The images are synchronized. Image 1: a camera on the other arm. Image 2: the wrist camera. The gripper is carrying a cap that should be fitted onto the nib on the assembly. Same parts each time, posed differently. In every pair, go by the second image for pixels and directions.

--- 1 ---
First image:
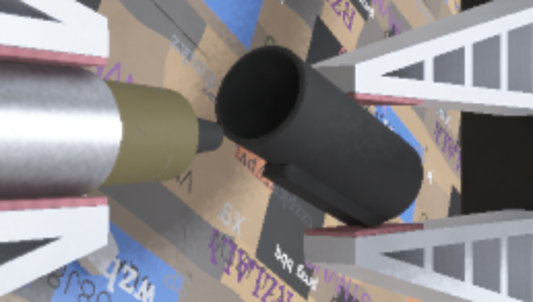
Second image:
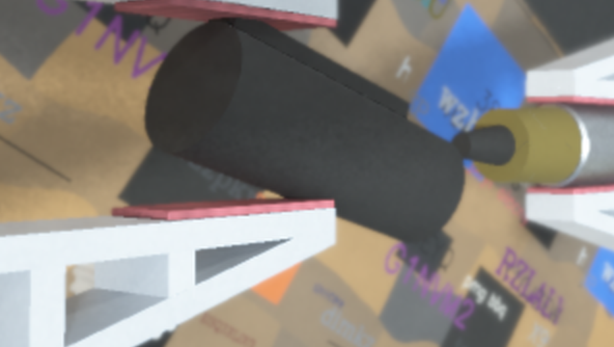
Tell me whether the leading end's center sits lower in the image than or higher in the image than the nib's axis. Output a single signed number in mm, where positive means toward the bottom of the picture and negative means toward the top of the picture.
7.0
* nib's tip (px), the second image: (460, 145)

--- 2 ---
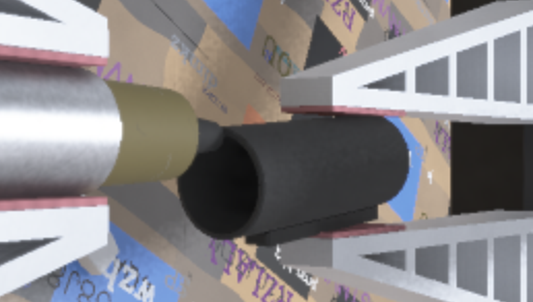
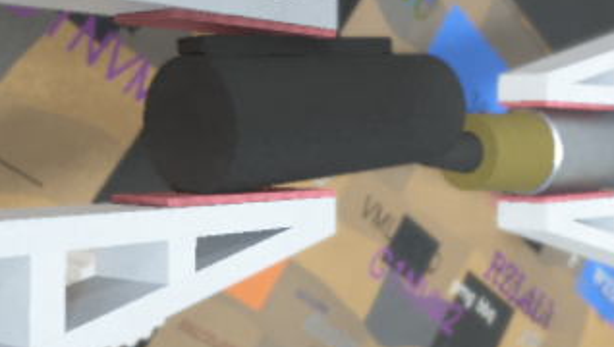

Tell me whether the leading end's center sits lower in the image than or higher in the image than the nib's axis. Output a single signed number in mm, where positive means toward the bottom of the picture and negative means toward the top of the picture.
-7.3
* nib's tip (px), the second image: (424, 152)
